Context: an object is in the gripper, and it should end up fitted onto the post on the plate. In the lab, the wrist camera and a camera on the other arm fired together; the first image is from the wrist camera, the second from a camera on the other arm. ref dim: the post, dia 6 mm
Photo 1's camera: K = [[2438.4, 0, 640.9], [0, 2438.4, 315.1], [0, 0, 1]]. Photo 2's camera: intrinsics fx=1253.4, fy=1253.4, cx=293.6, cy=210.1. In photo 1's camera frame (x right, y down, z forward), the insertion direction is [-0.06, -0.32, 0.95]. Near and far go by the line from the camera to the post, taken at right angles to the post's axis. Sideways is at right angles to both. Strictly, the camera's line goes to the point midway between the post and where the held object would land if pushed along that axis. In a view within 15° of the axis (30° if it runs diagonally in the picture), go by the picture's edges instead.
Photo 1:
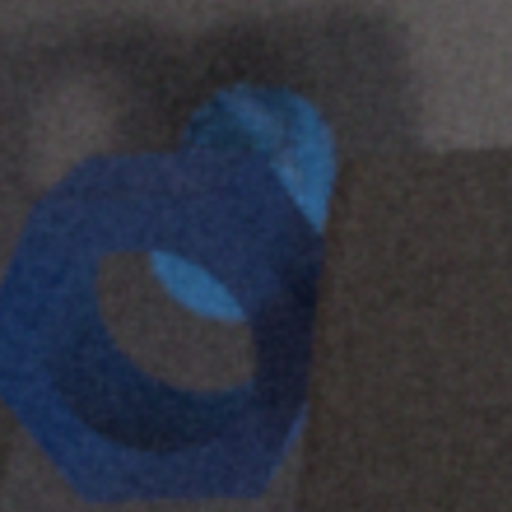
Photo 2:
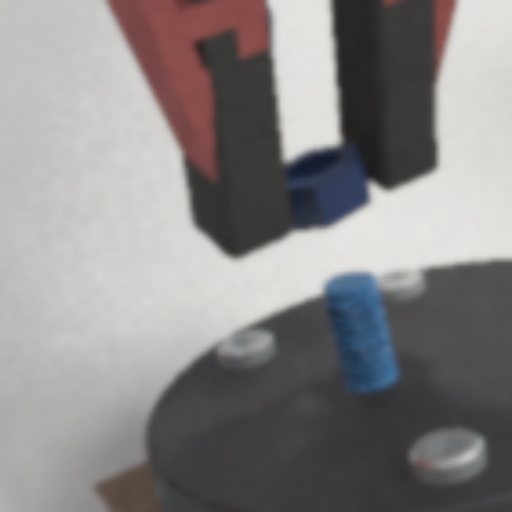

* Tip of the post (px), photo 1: [229, 241]
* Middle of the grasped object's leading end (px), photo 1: [195, 295]
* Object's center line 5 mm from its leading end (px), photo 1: [149, 352]
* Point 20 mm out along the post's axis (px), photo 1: [153, 456]
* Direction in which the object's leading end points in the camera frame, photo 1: [0.10, -0.34, 0.93]
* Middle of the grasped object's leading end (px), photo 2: [327, 209]
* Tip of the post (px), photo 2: [348, 279]
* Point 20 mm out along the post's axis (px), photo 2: [305, 94]
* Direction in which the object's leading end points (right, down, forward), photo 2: [0.35, 0.87, 0.35]
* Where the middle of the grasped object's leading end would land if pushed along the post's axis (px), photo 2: [343, 279]
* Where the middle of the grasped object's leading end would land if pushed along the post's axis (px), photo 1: [221, 226]
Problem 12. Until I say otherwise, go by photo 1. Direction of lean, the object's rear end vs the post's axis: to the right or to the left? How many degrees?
Left, 8 deg
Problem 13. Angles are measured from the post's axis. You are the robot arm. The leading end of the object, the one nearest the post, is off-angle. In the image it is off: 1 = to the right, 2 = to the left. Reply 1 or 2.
1
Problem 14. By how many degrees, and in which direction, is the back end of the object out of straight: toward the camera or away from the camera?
5°, away from the camera
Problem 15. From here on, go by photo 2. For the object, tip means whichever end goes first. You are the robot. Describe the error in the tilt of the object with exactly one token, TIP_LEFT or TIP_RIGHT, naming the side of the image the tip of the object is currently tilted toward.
TIP_RIGHT
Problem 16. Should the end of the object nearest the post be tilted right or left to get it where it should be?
left
